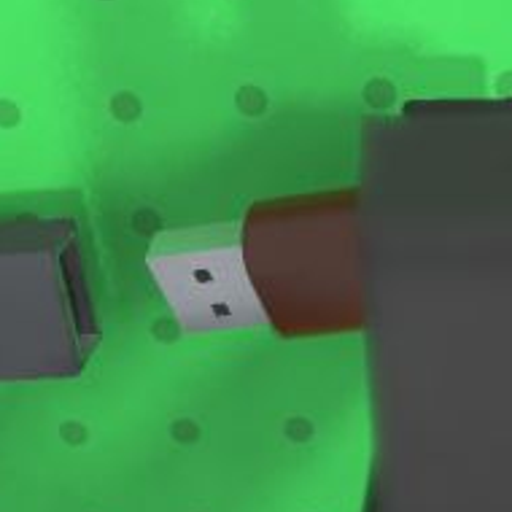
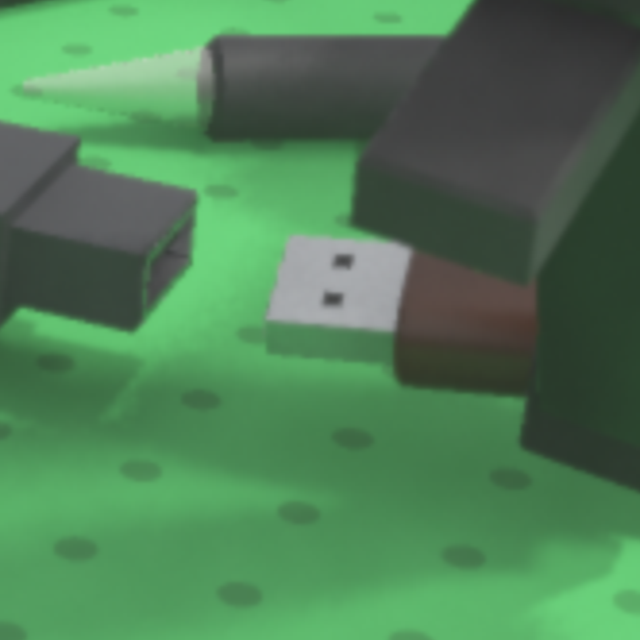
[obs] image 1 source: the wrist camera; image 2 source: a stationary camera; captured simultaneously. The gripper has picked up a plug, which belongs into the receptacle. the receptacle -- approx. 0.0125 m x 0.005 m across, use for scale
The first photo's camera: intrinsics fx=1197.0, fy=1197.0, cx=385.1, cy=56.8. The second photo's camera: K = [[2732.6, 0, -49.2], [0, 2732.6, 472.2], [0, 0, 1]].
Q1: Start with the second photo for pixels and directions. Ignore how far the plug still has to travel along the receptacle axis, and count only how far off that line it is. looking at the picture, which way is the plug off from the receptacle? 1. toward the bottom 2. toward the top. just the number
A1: 1
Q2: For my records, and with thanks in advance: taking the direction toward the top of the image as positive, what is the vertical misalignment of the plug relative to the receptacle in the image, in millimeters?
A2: -0.8 mm
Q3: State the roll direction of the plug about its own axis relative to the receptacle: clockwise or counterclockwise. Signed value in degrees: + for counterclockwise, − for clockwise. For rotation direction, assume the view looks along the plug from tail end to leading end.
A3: 16
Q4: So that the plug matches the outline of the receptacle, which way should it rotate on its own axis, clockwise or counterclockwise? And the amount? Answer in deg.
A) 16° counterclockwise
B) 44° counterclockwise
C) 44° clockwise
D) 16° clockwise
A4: D
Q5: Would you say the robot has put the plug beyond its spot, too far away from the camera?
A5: Yes
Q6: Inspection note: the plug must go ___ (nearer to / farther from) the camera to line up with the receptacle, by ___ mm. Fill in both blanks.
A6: Nearer to, 0.7 mm
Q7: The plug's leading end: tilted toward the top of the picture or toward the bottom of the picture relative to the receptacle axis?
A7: down
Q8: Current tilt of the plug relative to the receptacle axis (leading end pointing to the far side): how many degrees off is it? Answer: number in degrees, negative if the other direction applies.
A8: -3
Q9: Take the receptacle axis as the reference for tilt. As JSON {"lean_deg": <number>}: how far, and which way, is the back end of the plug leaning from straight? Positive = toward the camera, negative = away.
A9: {"lean_deg": -3}
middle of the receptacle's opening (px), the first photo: (78, 296)
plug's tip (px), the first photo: (170, 283)
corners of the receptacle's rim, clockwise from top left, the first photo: (73, 235), (97, 332), (82, 357), (57, 257)
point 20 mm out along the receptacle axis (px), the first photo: (251, 285)
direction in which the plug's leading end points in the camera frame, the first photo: [-0.95, 0.16, 0.26]
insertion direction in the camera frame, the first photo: [-0.98, 0.09, 0.15]
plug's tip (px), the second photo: (277, 293)
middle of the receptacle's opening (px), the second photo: (169, 261)
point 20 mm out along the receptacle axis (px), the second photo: (377, 307)
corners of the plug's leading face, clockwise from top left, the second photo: (288, 233), (290, 269), (265, 355), (263, 318)
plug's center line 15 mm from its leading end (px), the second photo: (441, 308)
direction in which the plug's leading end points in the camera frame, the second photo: [-0.95, -0.10, 0.28]
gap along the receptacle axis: 10.5 mm
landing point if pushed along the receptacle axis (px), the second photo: (169, 270)
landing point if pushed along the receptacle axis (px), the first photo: (80, 289)
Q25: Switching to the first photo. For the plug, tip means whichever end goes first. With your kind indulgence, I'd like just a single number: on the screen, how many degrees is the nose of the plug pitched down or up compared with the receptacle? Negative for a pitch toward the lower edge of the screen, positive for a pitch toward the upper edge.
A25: -3°
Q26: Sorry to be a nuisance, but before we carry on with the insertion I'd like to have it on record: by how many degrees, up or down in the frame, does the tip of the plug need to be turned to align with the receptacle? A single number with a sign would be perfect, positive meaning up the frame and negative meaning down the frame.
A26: +3°
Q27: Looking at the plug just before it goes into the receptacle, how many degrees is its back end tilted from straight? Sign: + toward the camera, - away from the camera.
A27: +7°
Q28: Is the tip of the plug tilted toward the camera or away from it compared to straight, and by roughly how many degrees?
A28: Away from the camera, 7°
